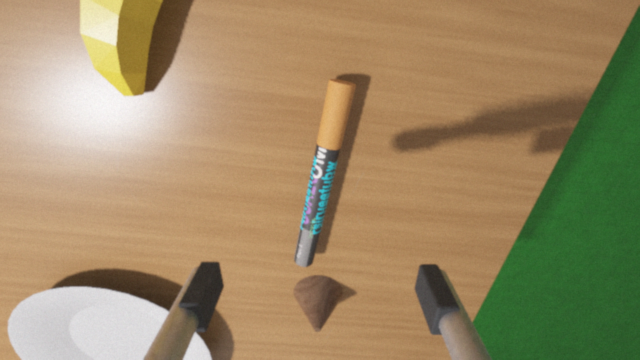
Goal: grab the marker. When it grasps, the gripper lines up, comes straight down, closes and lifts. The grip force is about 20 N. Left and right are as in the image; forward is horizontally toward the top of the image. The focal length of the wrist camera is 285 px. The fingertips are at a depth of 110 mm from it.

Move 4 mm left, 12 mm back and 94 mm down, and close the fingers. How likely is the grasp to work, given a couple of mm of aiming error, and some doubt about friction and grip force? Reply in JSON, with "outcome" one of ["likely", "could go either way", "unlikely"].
{"outcome": "could go either way"}
